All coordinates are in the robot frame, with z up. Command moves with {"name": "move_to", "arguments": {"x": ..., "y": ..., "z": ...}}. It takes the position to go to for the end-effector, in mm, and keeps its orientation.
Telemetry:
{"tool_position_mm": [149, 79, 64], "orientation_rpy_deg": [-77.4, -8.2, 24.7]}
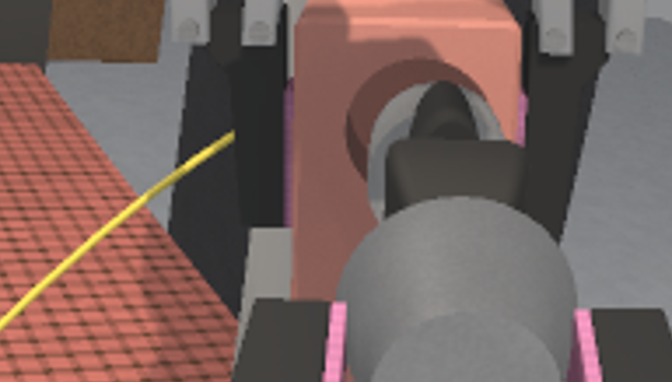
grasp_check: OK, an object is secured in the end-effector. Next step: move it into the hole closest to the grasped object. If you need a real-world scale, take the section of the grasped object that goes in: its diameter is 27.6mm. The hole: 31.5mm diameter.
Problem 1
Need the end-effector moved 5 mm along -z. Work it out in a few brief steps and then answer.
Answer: Now at [149, 79, 64]
Move by [0, 0, -5]
x: 149 + 0 = 149
y: 79 + 0 = 79
z: 64 - 5 = 59
Answer: {"name": "move_to", "arguments": {"x": 149, "y": 79, "z": 59}}
